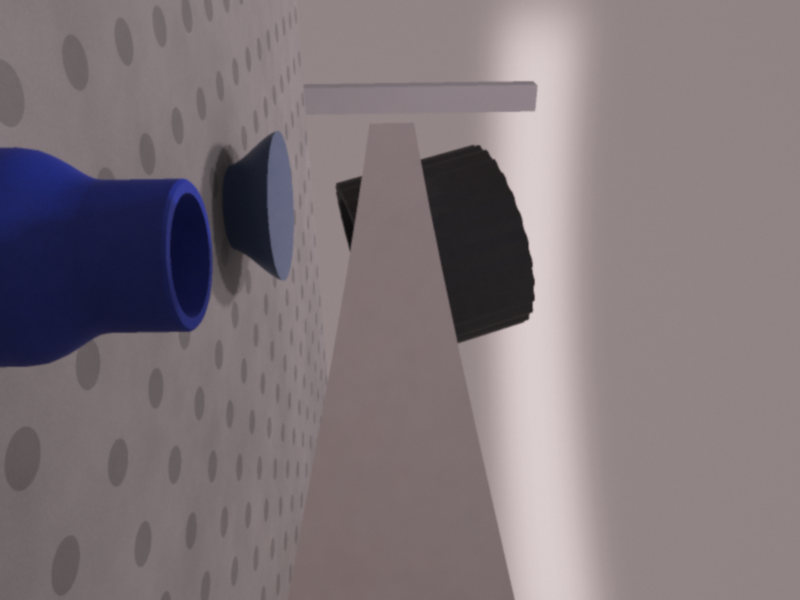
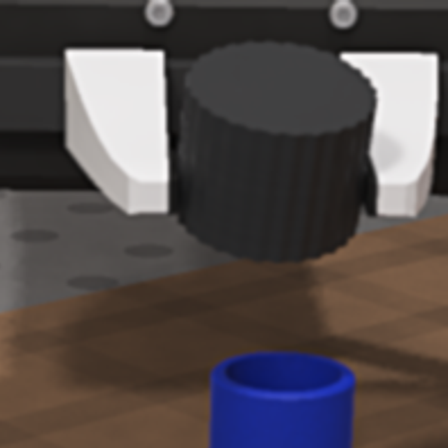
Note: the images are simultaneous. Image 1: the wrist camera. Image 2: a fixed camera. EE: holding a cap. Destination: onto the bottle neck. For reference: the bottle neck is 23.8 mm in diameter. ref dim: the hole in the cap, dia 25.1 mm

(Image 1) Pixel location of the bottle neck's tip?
(191, 255)
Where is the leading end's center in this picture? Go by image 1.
(362, 274)
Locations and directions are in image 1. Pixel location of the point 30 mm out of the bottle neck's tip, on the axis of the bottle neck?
(384, 252)
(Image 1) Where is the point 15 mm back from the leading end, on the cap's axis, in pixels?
(451, 248)
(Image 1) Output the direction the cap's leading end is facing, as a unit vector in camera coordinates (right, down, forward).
[-0.95, 0.29, -0.12]
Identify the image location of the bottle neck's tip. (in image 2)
(283, 372)
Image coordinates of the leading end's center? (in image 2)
(266, 213)
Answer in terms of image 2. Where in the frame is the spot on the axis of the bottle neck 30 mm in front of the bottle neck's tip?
(289, 194)
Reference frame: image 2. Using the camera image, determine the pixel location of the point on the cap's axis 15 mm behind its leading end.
(276, 130)
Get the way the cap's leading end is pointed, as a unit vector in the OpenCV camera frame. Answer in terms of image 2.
[-0.09, 0.77, 0.63]
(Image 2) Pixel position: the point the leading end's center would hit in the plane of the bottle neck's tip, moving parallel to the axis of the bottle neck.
(261, 369)
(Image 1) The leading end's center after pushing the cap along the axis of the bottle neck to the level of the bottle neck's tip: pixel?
(196, 277)
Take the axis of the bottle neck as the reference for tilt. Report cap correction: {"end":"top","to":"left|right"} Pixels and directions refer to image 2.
{"end":"top","to":"left"}
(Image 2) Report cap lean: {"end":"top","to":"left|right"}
{"end":"top","to":"right"}
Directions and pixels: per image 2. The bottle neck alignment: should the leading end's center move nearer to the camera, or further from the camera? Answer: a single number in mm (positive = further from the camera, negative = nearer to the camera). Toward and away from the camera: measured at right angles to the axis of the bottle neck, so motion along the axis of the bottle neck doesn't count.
-1
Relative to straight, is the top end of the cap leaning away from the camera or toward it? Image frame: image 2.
It leans 17 degrees toward the camera.
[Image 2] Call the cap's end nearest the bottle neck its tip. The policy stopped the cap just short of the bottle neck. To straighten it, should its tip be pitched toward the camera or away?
Its tip should be pitched toward the camera.
